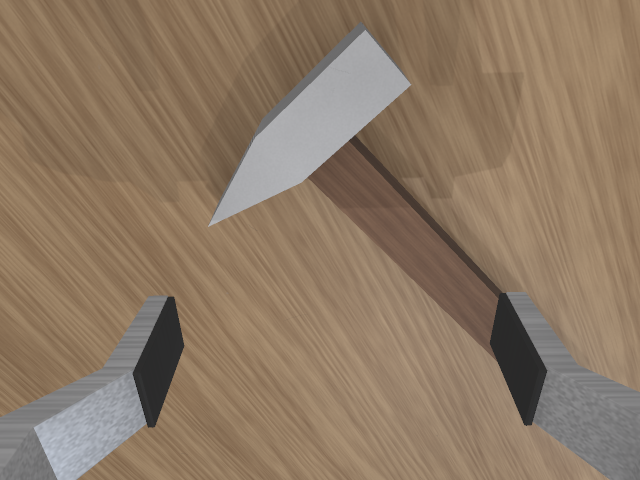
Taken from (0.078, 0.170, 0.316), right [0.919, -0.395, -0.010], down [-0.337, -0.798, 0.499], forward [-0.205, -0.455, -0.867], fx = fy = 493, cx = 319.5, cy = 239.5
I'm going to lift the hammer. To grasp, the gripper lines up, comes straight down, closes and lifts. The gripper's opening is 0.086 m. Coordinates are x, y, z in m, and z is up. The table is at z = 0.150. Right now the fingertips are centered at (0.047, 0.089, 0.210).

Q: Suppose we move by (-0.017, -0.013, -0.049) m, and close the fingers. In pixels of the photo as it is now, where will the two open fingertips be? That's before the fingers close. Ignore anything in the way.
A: (192, 278) and (418, 275)

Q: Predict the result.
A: A finger hits the hammer on the way in.

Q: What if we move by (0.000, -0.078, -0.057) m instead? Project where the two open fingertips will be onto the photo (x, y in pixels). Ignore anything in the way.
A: (303, 366) and (497, 364)

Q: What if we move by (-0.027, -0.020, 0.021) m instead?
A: (114, 455) and (435, 454)

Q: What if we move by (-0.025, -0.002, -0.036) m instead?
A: (147, 282) and (392, 279)

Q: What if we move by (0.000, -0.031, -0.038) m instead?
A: (250, 316) and (483, 314)

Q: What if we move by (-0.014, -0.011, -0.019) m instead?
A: (175, 320) and (442, 318)

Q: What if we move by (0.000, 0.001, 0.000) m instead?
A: (178, 319) and (493, 316)

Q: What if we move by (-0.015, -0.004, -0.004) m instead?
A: (146, 338) and (440, 335)

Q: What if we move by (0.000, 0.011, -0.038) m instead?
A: (191, 222) and (451, 219)
